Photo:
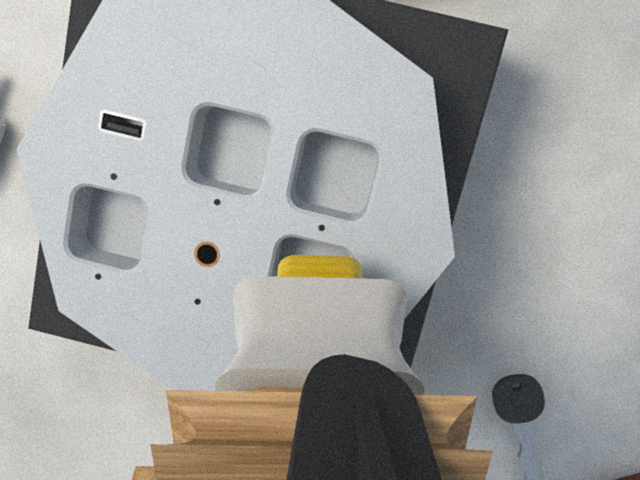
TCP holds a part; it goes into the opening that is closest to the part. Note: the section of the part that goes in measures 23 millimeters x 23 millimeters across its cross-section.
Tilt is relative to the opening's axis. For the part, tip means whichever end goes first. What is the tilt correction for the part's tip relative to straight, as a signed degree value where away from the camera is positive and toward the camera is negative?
+18°
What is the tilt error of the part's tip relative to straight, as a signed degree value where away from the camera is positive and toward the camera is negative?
-18°
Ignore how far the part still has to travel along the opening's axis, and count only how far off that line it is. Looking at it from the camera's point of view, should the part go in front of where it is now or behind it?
behind
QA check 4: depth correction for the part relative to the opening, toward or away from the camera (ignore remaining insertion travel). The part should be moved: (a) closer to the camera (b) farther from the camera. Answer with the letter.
b
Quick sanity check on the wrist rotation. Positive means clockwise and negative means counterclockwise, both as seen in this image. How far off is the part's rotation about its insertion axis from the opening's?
-11°
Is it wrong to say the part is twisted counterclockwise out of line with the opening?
No
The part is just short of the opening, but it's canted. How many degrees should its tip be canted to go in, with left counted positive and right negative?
-10°
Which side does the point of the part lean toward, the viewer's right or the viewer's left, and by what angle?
The viewer's left, 10°
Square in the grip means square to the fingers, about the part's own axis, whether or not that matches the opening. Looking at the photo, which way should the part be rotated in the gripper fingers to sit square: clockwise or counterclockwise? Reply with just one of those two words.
clockwise
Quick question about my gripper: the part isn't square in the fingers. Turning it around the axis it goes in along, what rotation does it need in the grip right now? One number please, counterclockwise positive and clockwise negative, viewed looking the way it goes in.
-16°
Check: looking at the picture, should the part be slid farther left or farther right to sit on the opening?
Farther left
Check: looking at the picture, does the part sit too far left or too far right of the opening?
Too far right
